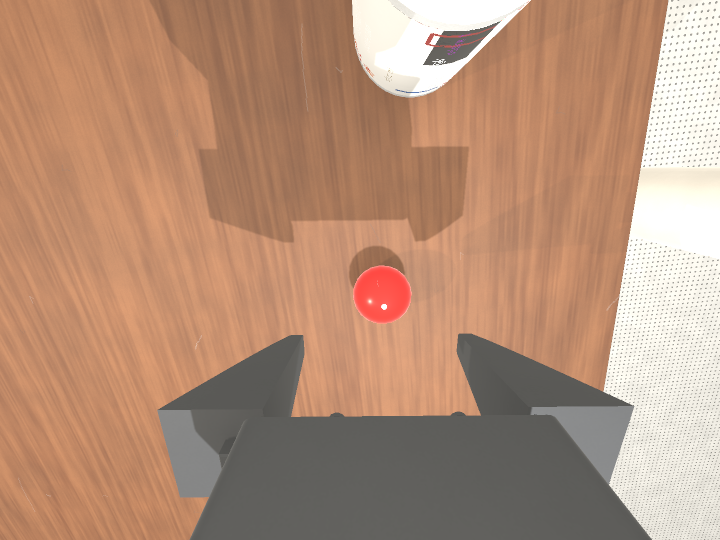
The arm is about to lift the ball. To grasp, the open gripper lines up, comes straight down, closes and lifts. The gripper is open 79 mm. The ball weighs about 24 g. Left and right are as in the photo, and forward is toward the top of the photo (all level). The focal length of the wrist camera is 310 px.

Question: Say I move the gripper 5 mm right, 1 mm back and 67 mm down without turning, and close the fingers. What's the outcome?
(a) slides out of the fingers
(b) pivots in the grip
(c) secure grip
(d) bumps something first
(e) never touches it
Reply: c

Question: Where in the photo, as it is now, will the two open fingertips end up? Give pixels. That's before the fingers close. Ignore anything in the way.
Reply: (326, 295) and (435, 294)
